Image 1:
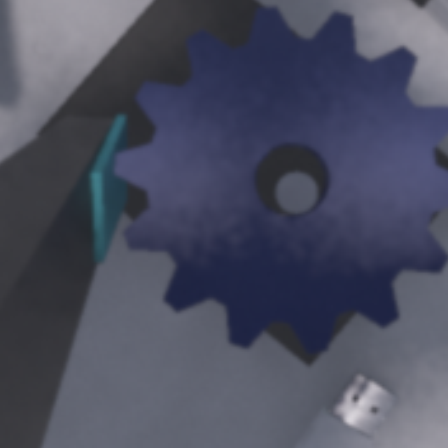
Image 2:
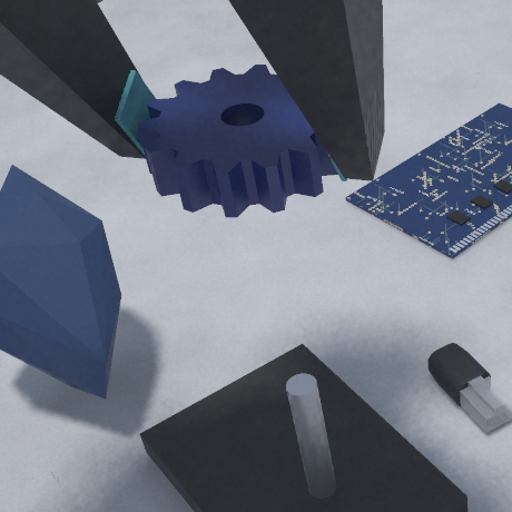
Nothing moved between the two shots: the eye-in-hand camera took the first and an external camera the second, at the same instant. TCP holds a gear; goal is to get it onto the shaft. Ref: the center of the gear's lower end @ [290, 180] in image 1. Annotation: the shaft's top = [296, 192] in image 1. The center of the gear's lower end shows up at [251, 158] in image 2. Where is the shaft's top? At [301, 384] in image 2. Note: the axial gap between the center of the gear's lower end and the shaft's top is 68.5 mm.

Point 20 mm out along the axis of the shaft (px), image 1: [298, 193]
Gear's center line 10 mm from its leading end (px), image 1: [292, 179]
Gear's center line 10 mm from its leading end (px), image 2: [243, 118]
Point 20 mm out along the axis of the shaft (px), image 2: [289, 328]
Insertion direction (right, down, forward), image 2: [0.02, 0.74, 0.68]
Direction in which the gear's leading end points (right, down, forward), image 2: [0.00, 0.73, 0.68]
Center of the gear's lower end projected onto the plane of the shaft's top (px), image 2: [297, 378]
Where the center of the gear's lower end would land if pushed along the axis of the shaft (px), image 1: [287, 182]
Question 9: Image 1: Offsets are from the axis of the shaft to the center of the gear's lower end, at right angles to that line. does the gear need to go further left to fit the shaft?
no
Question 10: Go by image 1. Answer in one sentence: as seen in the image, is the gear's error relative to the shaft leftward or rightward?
Its error is leftward.
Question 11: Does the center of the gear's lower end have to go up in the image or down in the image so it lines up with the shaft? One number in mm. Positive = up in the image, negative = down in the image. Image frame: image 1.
-2
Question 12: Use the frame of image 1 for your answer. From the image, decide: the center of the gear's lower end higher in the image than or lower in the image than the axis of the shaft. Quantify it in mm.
Higher, 2 mm
